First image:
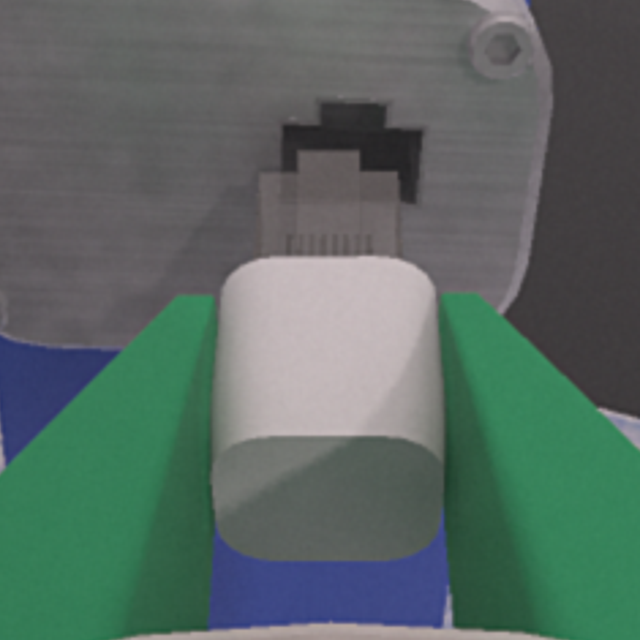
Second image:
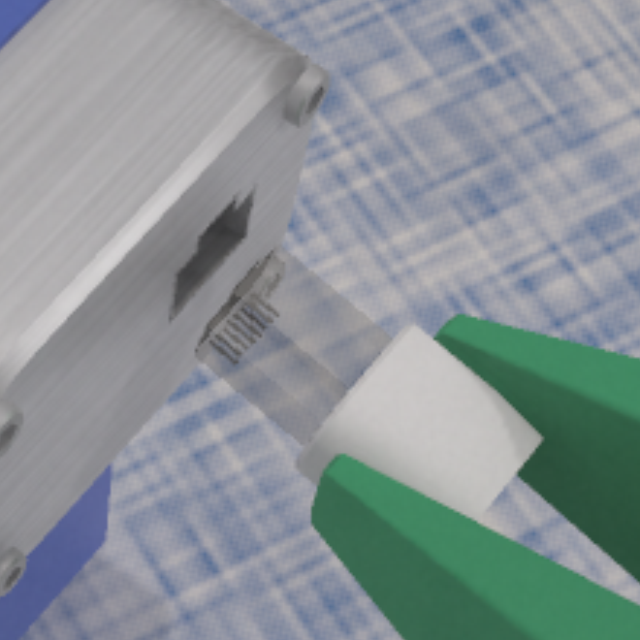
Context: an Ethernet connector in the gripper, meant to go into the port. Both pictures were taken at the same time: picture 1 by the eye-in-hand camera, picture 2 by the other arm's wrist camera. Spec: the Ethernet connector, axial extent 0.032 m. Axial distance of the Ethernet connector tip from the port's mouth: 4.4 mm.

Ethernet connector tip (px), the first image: (329,201)
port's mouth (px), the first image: (350,164)
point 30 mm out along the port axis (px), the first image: (359,361)
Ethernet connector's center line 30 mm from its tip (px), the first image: (327,474)
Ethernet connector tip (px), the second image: (234,299)
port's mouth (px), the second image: (211,254)
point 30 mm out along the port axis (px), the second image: (459,420)
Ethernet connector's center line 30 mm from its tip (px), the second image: (465,490)
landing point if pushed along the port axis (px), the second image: (199,276)
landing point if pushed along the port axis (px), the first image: (328,178)
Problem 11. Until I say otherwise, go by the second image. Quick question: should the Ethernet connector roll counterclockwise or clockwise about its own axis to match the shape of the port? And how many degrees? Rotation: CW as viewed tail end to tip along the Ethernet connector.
clockwise, 3°
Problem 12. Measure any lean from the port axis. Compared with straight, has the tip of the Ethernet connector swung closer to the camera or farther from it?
closer
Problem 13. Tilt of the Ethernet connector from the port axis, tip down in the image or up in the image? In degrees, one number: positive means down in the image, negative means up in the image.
-5
